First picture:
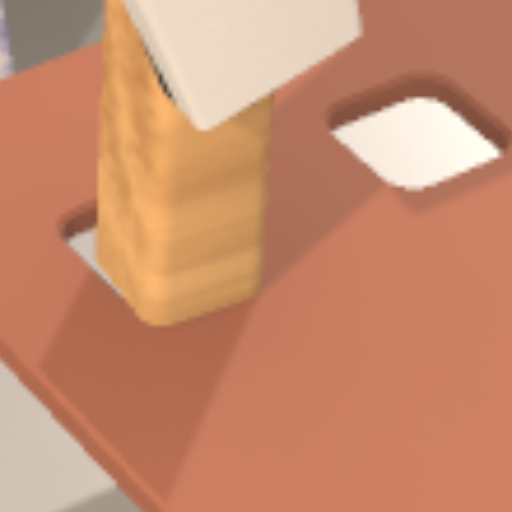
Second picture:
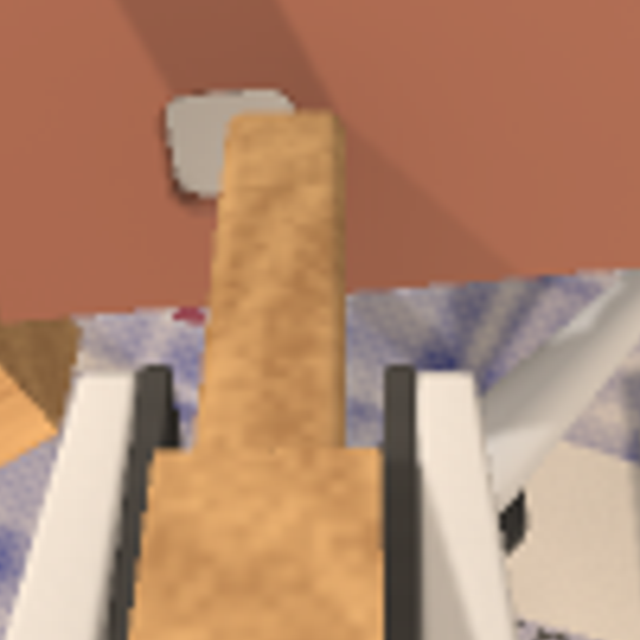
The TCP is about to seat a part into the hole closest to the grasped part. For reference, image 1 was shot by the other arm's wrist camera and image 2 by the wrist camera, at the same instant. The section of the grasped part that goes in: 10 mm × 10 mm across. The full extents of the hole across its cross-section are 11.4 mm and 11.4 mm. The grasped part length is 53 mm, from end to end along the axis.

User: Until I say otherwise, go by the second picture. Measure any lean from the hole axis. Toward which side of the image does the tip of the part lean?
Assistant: Left
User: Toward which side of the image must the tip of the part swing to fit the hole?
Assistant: Right
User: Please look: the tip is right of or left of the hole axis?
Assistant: Right
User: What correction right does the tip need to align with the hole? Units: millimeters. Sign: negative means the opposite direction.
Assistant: -4.6
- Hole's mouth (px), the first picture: (154, 237)
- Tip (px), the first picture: (177, 272)
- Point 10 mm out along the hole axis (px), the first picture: (157, 132)
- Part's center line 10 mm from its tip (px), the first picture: (183, 168)
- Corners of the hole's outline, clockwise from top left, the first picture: (50, 222), (174, 171), (260, 253), (134, 306)
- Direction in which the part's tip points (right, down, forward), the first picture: [-0.01, 0.84, 0.55]
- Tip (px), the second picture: (285, 161)
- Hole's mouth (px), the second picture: (232, 153)
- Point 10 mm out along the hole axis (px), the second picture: (221, 232)
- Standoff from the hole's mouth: 0.3 mm
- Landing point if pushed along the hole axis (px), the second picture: (286, 158)
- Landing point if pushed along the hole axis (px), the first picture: (177, 275)
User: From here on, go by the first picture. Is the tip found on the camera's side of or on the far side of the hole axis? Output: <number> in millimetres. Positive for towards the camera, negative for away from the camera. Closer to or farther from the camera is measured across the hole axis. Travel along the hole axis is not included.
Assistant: 4.3
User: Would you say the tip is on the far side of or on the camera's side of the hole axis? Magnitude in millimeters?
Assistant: Camera's side, 4.3 mm
